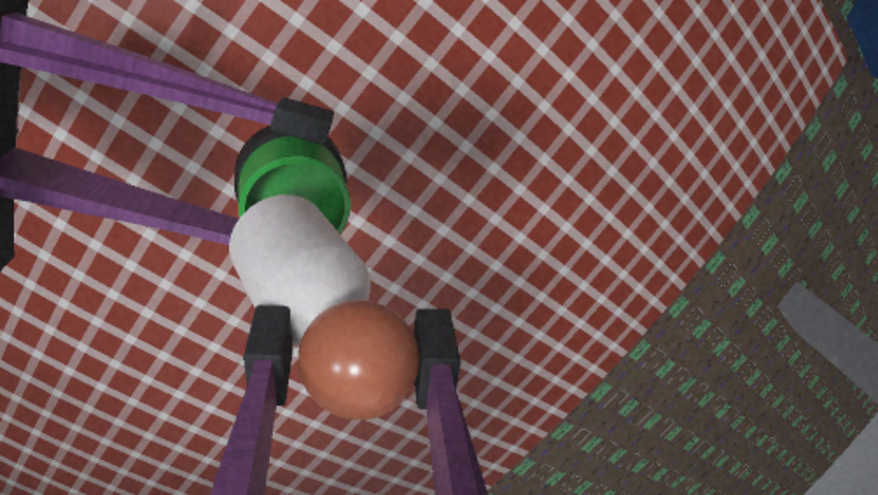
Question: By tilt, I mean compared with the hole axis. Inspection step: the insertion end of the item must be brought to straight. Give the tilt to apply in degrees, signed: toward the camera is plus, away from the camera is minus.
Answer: -2°
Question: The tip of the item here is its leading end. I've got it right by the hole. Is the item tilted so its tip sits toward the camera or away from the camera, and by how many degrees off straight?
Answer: Tip toward the camera, 2°
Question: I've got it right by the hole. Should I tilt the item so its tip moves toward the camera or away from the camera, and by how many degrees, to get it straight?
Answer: Tip away from the camera, 2°
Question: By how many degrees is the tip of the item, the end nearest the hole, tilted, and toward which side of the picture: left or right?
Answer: 15° to the left
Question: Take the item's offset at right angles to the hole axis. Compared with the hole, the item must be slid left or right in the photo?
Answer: Right
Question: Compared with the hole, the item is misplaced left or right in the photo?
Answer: Left
